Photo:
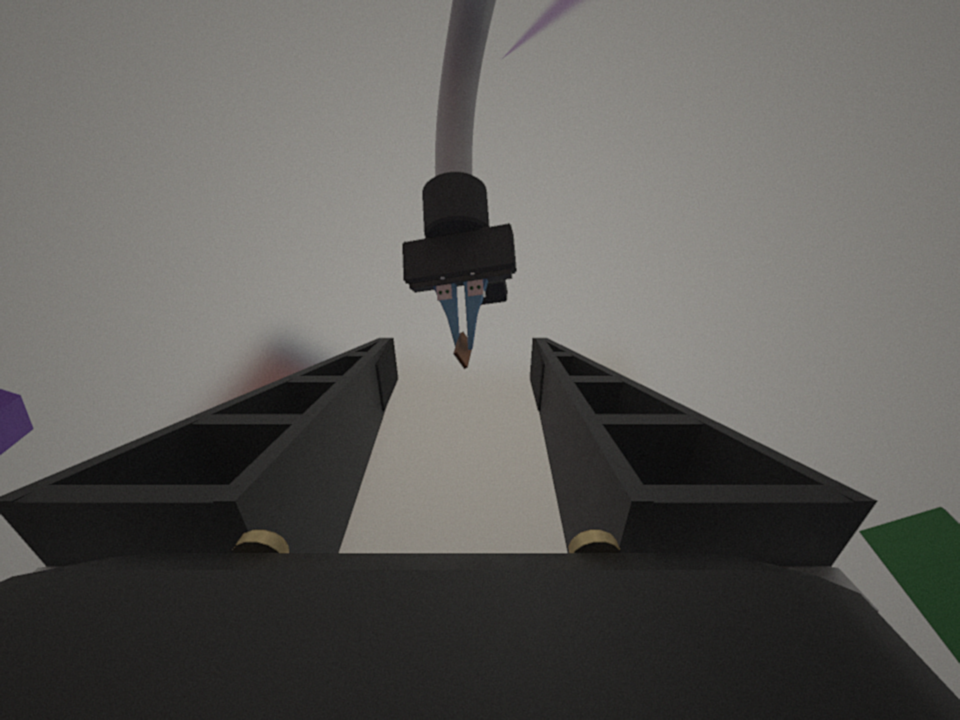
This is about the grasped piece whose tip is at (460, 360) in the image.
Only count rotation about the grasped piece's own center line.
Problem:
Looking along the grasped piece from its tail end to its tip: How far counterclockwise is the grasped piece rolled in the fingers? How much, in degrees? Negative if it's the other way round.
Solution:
-21
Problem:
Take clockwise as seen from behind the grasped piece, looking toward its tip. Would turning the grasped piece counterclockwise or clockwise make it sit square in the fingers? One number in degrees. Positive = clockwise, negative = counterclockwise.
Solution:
-21
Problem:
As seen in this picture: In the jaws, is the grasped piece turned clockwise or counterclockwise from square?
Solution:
counterclockwise
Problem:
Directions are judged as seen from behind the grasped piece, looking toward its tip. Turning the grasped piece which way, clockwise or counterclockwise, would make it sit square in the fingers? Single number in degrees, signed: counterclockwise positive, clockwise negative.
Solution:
21
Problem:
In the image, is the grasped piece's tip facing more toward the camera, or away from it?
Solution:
toward
